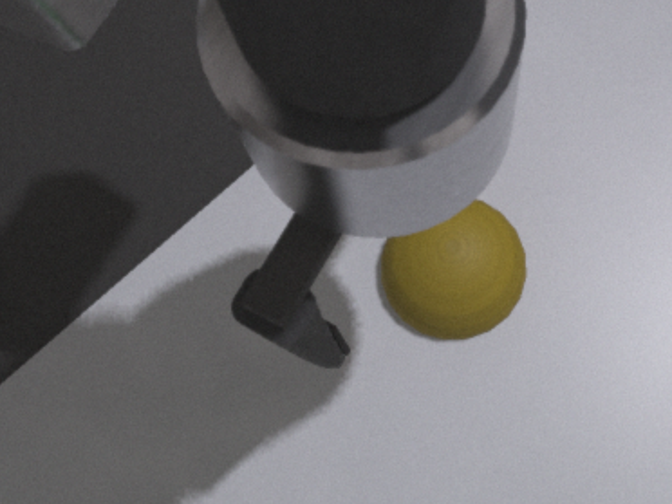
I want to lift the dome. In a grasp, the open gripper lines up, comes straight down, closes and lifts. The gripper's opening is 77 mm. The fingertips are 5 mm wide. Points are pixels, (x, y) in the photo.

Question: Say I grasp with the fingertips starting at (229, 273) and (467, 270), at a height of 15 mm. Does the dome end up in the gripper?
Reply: No
